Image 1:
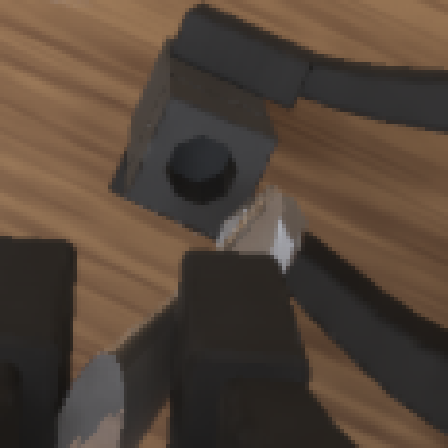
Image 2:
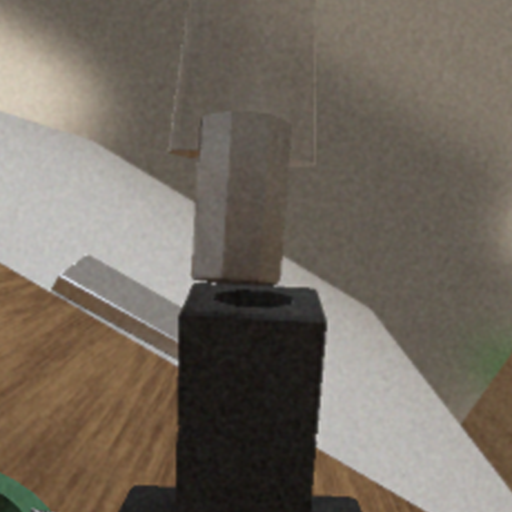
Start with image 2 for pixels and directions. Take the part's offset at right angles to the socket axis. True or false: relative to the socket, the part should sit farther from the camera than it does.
True
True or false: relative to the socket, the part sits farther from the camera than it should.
False
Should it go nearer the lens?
No
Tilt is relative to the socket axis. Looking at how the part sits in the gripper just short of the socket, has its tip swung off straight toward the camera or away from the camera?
Its tip has swung 15° toward the camera.
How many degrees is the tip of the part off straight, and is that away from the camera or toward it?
15°, toward the camera
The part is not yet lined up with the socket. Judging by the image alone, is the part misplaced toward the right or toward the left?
Toward the left
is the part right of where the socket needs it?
no
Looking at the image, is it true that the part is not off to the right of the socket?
Yes
